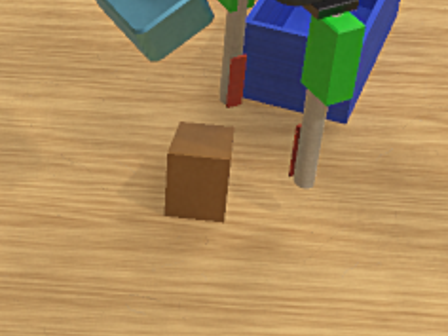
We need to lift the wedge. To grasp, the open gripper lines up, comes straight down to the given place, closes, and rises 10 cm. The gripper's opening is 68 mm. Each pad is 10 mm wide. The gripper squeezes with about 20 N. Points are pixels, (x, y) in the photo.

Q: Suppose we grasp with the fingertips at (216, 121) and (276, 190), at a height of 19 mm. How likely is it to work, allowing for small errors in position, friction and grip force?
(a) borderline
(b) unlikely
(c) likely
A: b
